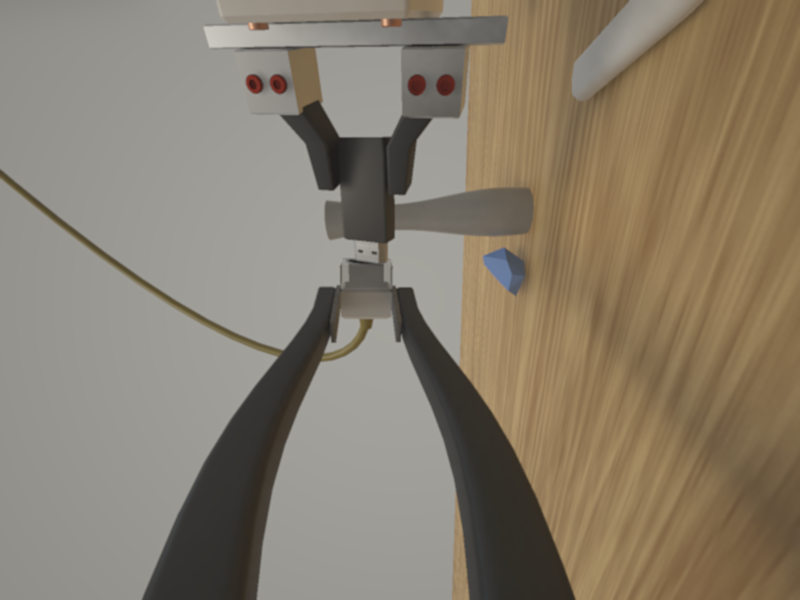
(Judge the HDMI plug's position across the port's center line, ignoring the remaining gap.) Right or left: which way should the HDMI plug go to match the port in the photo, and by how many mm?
Left, 1.6 mm
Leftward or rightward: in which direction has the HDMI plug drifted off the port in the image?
Rightward
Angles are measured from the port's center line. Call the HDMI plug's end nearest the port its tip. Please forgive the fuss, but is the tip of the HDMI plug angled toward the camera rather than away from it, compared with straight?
No
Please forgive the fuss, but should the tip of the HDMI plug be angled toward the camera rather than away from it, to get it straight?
Yes
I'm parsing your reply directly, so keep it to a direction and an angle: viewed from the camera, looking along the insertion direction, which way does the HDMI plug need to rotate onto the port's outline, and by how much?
counterclockwise 28°
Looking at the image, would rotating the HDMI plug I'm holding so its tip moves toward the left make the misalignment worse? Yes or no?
No
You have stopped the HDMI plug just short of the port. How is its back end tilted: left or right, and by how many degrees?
Left, 3°
